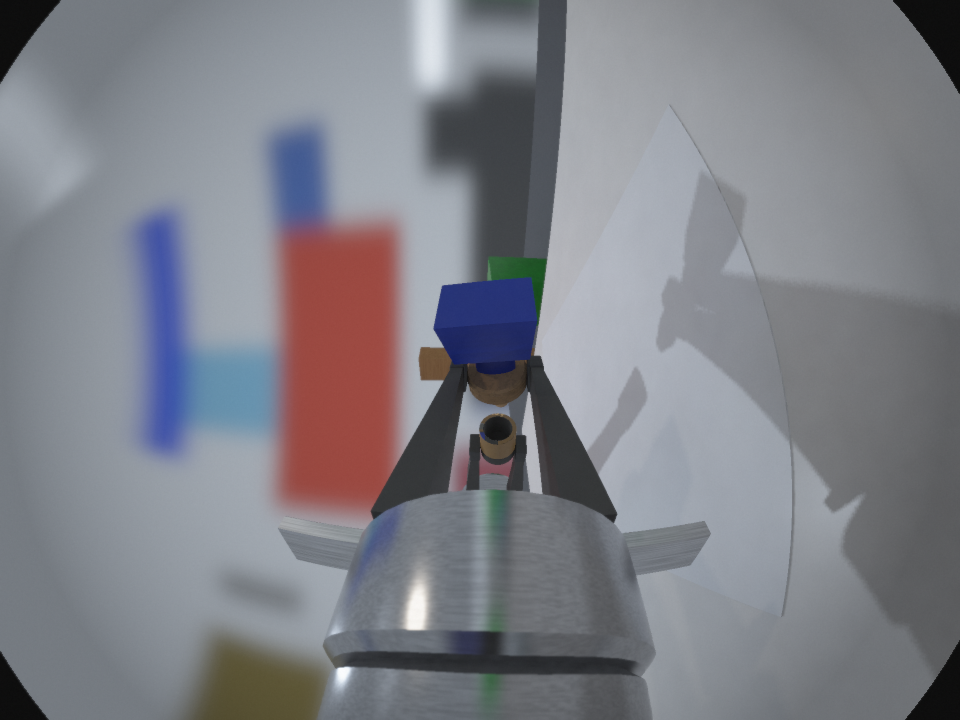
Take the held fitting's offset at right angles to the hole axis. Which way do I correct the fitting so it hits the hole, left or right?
left
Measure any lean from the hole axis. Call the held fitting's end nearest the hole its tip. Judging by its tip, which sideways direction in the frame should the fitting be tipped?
Left
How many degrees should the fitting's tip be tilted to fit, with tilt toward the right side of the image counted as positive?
-5°
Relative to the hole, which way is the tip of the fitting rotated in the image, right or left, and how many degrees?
Right, 5 degrees
